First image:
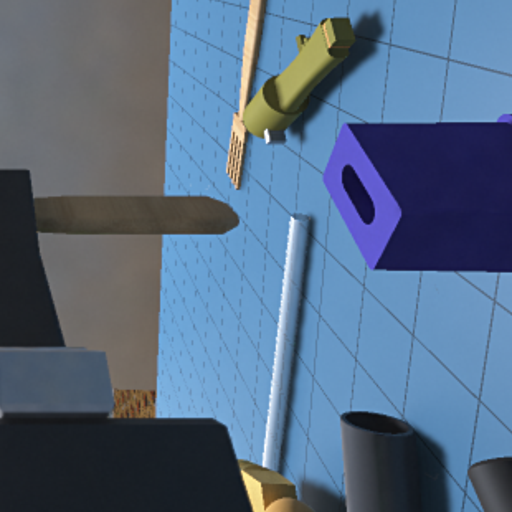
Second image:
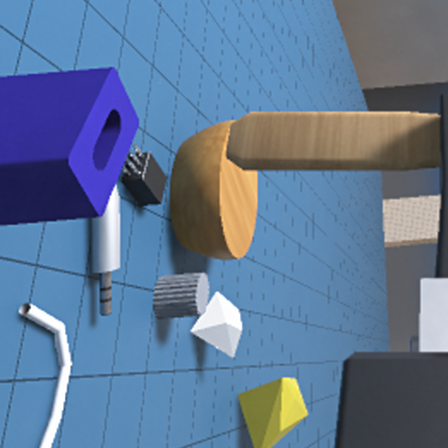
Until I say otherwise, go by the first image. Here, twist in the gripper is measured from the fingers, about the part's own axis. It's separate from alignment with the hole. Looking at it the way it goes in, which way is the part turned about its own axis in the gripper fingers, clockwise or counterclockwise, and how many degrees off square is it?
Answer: 21° counterclockwise
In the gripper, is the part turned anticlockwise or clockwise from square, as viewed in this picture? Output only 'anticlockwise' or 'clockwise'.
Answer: anticlockwise
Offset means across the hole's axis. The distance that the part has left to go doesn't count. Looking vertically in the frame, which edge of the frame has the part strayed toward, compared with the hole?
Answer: The bottom edge
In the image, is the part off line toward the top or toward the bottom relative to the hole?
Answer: Toward the bottom
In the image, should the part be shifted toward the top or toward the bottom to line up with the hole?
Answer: Toward the top
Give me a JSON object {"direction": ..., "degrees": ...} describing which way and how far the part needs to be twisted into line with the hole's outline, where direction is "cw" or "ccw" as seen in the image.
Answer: {"direction": "cw", "degrees": 21}
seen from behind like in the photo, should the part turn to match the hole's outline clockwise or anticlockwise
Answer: clockwise
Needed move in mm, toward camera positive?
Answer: -2.3 mm
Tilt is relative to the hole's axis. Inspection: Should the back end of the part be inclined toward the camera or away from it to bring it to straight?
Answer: The back end should be inclined 5° away from the camera.
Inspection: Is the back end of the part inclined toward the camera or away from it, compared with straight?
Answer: The back end is inclined 5° toward the camera.
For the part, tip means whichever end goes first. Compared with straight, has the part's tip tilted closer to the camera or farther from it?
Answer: Farther from the camera.
